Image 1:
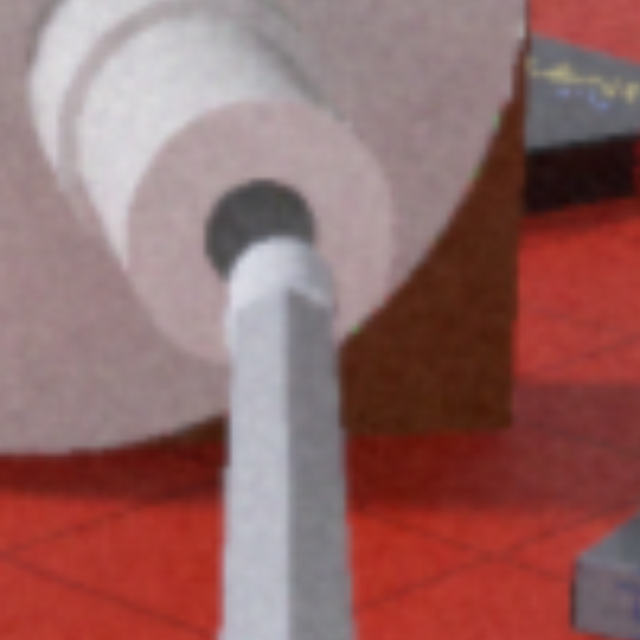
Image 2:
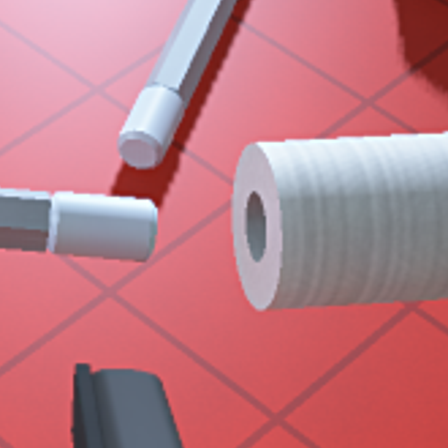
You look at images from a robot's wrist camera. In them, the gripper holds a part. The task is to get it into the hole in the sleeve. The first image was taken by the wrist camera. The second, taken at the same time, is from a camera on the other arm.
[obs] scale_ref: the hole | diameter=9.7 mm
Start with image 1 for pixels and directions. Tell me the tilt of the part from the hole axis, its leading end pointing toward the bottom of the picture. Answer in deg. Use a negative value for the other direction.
2
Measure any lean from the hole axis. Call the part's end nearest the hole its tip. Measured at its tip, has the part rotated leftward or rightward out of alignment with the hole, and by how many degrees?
Rightward, 10°
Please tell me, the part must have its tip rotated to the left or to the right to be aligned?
To the left.
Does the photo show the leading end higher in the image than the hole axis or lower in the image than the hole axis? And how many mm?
lower, 0.5 mm
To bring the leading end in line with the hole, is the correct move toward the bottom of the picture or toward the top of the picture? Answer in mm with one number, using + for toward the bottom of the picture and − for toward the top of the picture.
-0.5
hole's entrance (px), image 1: (260, 236)
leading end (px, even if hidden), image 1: (283, 289)
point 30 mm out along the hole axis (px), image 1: (327, 342)
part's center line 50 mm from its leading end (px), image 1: (285, 483)
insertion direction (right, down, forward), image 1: [-0.19, -0.46, 0.87]
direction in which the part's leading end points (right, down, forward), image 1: [-0.02, -0.45, 0.90]
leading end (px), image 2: (153, 231)
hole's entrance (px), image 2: (255, 226)
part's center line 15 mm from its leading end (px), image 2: (44, 222)
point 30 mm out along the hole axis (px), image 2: (40, 238)
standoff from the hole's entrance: 14.1 mm
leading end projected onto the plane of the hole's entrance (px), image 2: (254, 226)
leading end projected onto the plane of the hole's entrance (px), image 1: (253, 242)
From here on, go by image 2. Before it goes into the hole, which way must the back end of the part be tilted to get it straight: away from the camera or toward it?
The back end must be tilted 6° toward the camera.
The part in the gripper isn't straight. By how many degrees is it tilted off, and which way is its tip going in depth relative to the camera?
6°, tip toward the camera
